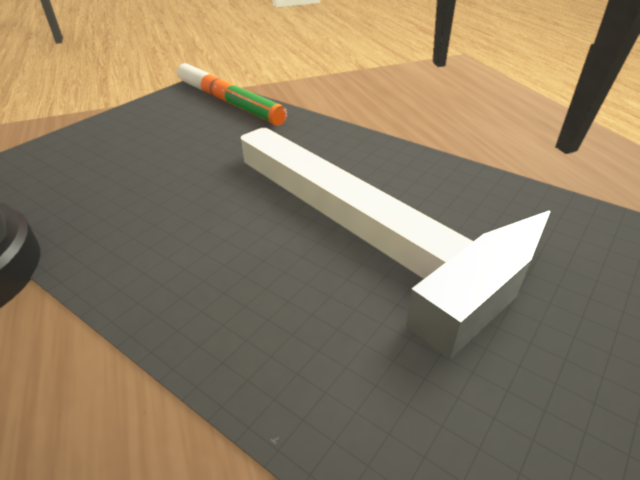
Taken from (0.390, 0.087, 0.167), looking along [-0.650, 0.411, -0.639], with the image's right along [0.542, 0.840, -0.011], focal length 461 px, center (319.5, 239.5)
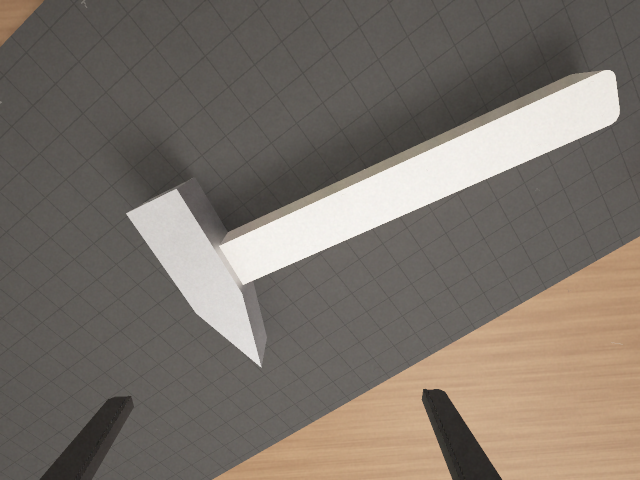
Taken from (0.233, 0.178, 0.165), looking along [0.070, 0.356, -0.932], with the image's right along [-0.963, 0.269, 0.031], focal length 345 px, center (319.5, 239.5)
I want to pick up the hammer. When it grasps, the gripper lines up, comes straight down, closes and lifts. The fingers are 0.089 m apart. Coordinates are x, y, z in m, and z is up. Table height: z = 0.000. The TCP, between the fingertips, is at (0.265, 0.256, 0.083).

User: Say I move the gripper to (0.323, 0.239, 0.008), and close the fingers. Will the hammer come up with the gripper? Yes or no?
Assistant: Yes

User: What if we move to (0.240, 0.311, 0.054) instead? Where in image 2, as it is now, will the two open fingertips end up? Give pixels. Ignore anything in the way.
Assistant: (275, 426) and (477, 420)

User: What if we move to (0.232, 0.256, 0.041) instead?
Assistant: (256, 301) and (470, 297)

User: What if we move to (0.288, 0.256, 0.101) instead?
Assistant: (20, 475) and (359, 465)

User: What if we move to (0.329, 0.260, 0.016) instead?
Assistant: (82, 329) and (260, 325)

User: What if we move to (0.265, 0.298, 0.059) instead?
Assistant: (207, 427) and (420, 422)

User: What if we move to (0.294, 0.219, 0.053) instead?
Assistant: (52, 273) and (302, 270)

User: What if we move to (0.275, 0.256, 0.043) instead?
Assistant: (157, 329) and (370, 325)

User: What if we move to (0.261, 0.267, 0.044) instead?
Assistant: (198, 342) and (407, 338)
